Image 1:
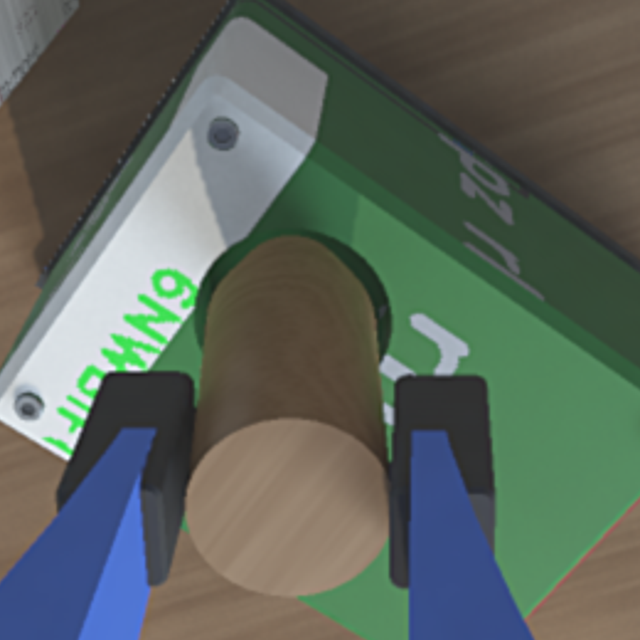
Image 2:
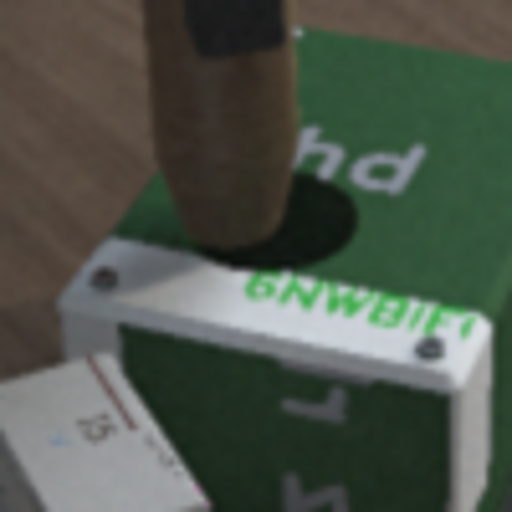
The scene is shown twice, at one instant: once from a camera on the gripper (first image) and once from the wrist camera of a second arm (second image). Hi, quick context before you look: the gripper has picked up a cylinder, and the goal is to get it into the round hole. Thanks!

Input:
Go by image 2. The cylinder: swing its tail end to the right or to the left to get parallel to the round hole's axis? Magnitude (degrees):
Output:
1 degree right

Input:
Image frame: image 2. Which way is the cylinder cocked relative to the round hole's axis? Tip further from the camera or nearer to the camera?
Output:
nearer

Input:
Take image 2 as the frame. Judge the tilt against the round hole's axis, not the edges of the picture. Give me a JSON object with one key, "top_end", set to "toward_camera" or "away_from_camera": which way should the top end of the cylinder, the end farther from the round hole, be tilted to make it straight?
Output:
{"top_end": "toward_camera"}

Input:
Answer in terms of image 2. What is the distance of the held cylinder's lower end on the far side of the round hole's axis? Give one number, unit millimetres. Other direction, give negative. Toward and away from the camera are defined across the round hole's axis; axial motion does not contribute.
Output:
-1

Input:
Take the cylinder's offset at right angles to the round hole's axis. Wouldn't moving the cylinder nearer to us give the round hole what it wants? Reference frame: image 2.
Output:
No
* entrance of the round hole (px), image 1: (292, 321)
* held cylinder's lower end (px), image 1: (291, 285)
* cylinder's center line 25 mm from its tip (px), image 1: (290, 373)
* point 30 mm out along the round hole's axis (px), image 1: (273, 432)
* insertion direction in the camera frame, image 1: [0.00, -0.47, 0.88]
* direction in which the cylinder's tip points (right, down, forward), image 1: [-0.07, -0.47, 0.88]
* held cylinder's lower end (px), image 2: (231, 221)
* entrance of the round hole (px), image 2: (268, 219)
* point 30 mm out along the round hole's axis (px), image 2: (261, 39)
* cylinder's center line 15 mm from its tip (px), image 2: (225, 129)
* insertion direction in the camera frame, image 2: [0.01, 0.85, 0.53]
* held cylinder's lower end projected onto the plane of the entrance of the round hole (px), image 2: (231, 225)
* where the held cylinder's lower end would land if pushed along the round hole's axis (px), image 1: (291, 283)

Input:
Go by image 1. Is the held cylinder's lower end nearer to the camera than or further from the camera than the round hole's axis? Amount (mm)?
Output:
5 mm nearer
